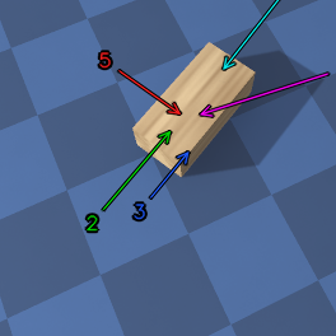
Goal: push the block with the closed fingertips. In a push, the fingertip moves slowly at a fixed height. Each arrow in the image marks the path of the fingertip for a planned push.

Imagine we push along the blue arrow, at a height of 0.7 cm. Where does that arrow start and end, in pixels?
From (150, 197) to (187, 152)

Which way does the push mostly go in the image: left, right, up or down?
up

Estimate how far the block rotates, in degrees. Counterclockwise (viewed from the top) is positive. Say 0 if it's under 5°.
14
